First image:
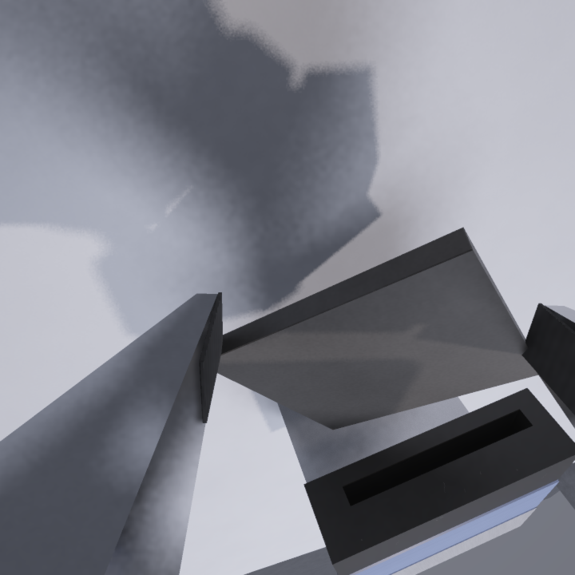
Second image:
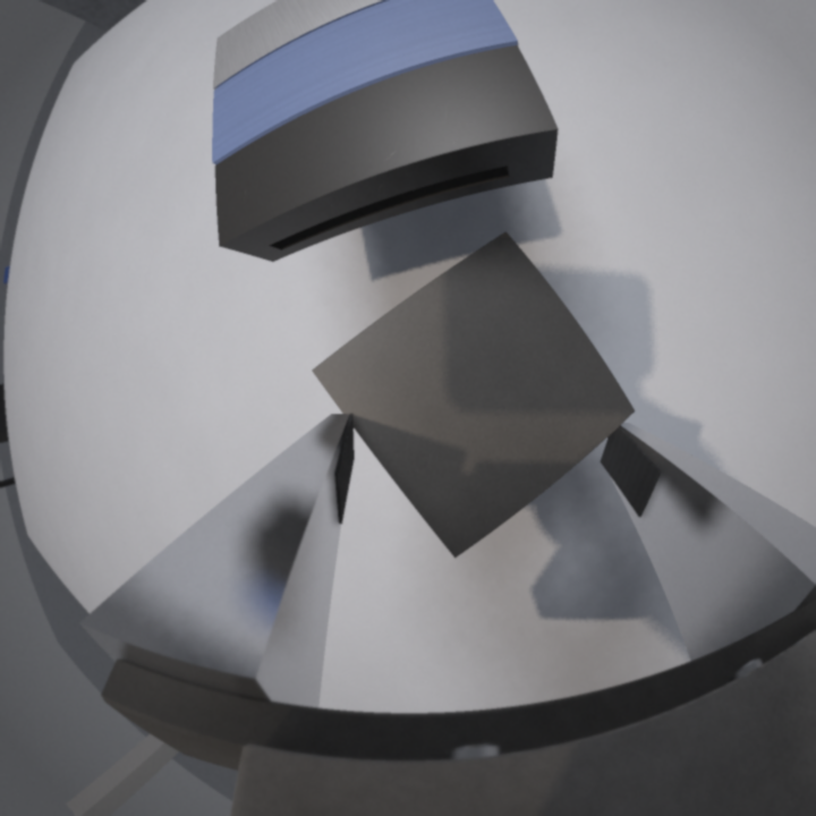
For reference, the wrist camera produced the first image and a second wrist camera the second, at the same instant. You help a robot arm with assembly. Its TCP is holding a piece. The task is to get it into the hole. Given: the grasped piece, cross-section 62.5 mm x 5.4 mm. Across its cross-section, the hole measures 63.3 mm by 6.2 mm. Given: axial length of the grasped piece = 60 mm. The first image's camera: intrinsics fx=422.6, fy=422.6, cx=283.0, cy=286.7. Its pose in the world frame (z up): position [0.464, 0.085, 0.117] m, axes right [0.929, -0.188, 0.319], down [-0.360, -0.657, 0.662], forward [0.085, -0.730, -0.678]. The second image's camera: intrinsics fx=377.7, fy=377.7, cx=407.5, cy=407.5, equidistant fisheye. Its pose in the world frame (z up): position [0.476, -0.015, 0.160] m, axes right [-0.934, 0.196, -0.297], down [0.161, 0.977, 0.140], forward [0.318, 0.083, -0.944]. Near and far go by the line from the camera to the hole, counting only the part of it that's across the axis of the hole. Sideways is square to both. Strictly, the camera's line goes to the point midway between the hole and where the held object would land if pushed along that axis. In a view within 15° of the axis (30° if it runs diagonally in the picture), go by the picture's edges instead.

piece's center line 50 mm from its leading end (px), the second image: [529, 453]
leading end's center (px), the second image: [412, 297]
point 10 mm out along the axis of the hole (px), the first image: [440, 443]
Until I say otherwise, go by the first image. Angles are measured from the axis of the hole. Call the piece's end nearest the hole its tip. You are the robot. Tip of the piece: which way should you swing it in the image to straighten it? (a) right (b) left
b
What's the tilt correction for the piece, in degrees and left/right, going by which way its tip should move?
22° left
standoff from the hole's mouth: 22.5 mm
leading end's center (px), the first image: [423, 396]
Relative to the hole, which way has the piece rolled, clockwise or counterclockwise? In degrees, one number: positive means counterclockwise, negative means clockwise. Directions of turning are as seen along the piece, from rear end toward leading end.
-19
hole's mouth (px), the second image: [380, 206]
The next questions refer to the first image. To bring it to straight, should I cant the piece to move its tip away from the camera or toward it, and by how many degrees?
Tip toward the camera, 15°
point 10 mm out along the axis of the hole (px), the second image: [388, 242]
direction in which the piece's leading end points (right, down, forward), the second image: [-0.60, -0.80, 0.01]
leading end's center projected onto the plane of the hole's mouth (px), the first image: [420, 428]
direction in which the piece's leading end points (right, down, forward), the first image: [0.59, 0.47, 0.65]
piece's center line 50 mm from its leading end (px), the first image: [336, 325]
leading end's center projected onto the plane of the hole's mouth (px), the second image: [395, 218]
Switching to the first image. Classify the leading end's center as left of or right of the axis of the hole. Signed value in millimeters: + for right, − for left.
-6.6
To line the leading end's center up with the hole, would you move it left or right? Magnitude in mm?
right, 6.6 mm
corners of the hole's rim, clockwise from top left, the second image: [268, 245], [507, 165], [509, 177], [281, 250]
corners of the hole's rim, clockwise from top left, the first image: [342, 486], [519, 408], [533, 425], [350, 506]
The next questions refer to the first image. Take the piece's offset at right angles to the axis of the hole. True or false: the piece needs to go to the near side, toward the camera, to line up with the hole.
True
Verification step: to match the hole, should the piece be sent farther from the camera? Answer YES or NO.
NO
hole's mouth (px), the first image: [438, 455]
